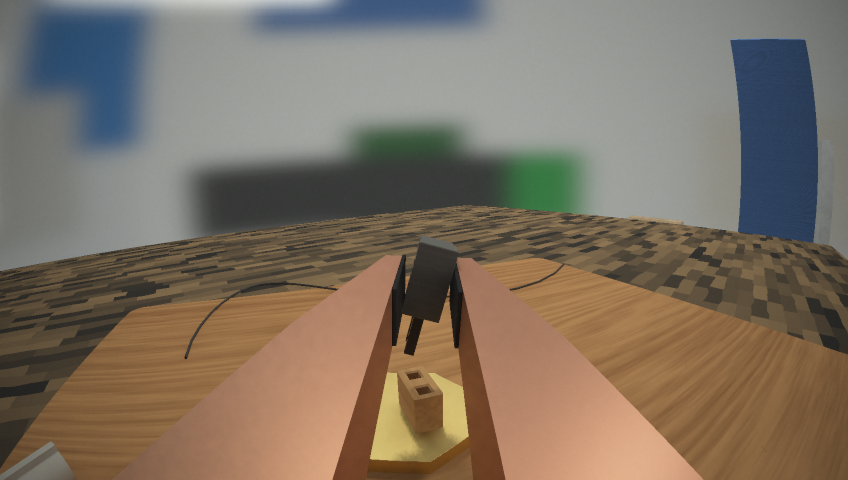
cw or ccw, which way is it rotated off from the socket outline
cw

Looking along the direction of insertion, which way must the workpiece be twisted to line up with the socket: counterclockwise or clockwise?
counterclockwise

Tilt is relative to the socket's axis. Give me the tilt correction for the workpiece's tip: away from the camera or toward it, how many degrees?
Away from the camera, 3°

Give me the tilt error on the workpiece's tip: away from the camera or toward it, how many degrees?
Toward the camera, 3°

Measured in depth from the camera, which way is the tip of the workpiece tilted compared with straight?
Toward the camera

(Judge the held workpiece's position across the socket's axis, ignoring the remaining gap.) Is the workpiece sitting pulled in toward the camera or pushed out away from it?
Pulled in toward the camera, 2 mm.

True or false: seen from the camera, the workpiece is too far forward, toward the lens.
True

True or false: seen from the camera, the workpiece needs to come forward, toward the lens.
False

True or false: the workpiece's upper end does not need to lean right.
true

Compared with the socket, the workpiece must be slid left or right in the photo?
Right

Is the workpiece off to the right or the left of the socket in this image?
The left

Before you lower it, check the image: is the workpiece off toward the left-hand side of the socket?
Yes
